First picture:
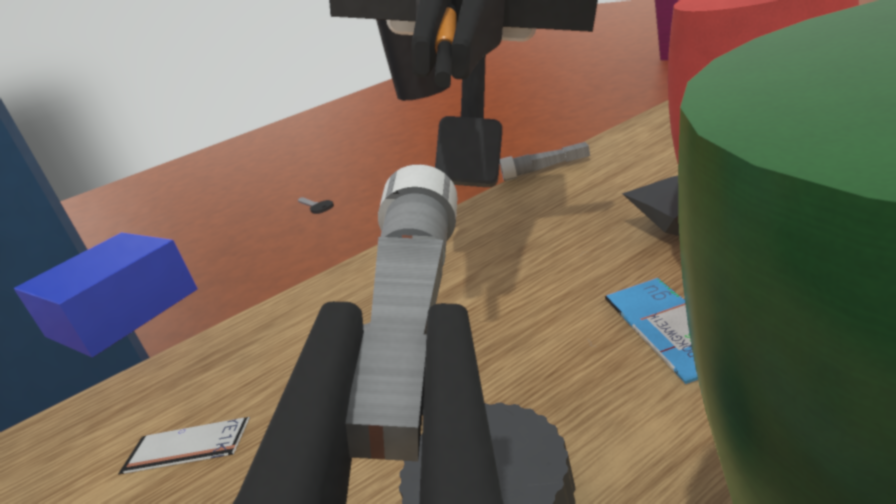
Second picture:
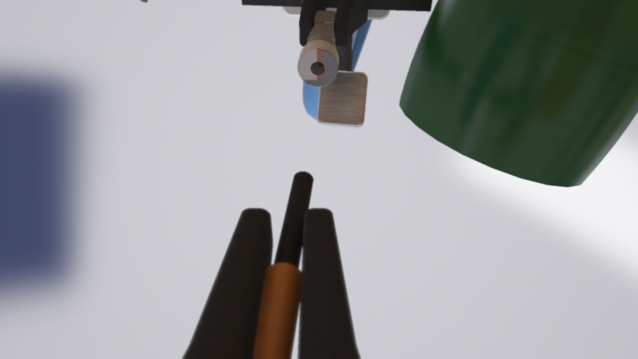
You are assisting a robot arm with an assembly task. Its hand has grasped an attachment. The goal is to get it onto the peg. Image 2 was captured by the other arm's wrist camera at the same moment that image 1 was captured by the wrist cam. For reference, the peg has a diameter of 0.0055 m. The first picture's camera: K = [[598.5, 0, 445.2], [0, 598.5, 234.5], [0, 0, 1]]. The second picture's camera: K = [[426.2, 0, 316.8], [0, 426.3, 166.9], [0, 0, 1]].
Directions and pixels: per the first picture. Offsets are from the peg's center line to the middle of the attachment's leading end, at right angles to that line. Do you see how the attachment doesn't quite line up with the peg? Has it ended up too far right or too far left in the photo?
It's ended up too far left.
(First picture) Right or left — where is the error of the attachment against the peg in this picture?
Left
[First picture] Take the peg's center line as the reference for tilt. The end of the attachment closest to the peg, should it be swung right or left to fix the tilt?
It should be swung left.
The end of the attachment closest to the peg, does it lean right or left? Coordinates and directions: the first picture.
It leans right.
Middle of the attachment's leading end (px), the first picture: [420, 196]
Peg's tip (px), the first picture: [442, 79]
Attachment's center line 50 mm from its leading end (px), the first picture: [395, 358]
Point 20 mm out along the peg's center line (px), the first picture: [441, 103]
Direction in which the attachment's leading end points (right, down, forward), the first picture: [0.05, -0.58, 0.81]
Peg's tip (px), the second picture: [303, 179]
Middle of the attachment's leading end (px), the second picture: [317, 68]
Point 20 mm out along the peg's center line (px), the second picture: [311, 139]
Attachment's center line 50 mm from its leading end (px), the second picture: [324, 28]
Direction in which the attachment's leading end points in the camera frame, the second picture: [-0.07, 0.60, -0.80]
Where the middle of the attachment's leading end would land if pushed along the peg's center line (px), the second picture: [291, 180]
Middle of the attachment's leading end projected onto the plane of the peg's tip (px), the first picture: [432, 77]
